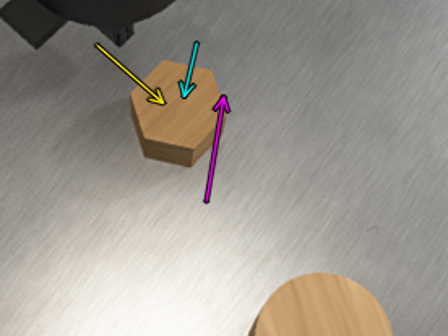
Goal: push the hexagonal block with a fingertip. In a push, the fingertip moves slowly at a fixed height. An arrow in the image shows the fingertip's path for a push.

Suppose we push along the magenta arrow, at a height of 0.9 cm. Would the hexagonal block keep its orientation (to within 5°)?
No.
